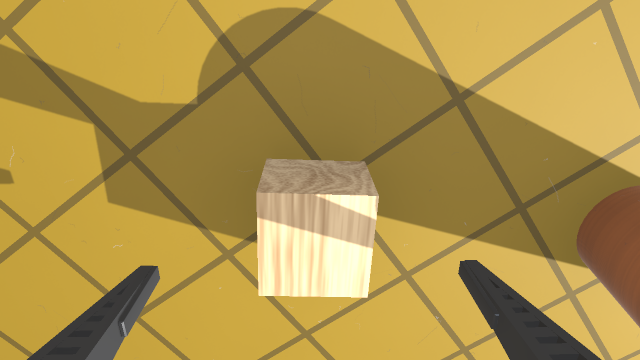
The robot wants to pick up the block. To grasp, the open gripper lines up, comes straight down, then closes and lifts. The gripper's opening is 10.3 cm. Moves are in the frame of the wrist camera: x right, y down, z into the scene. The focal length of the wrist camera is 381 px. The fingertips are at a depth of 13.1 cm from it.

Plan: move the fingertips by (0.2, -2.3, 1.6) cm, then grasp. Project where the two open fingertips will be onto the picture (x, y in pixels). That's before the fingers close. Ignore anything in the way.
(182, 201) and (448, 198)

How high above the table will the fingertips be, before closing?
0.9 cm

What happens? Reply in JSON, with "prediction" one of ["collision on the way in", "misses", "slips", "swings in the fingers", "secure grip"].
{"prediction": "secure grip"}

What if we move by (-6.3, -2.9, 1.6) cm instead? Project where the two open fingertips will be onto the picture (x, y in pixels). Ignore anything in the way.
(12, 185) and (282, 182)
